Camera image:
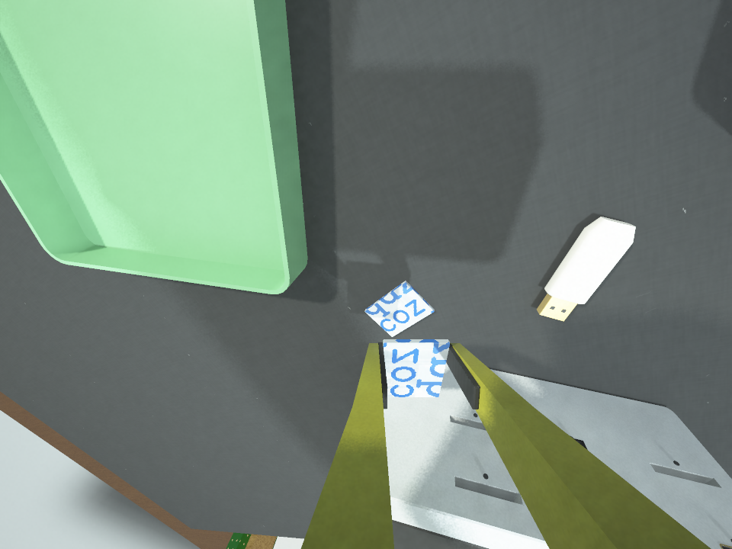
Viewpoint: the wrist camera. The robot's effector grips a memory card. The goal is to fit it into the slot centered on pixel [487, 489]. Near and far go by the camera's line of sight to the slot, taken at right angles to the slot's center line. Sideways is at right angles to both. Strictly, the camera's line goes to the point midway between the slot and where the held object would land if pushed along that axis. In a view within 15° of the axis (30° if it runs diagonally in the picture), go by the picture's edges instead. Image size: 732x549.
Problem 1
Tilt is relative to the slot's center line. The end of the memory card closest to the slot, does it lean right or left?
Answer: It leans right.
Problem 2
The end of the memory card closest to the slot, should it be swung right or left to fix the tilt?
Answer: It should be swung left.
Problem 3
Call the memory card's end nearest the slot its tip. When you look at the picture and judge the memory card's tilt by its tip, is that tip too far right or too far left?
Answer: The tip is too far right.
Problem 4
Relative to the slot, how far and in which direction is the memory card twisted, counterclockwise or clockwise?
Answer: It's twisted 11° counterclockwise.
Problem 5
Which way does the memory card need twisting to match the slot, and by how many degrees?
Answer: Clockwise, 11°
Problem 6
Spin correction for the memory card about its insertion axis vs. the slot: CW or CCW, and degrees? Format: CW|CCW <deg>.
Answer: CW 11
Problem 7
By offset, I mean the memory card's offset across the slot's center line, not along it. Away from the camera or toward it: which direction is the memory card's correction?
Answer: Toward the camera.
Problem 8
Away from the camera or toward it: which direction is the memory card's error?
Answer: Away from the camera.
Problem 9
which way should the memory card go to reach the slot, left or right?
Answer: right
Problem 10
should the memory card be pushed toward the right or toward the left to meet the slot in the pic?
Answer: toward the right
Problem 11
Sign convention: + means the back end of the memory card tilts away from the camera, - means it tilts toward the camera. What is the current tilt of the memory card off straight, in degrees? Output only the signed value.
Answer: -4
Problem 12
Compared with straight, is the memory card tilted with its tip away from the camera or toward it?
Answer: It's tilted with its tip away from the camera.
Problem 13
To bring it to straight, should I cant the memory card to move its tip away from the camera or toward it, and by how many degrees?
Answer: Tip toward the camera, 4°
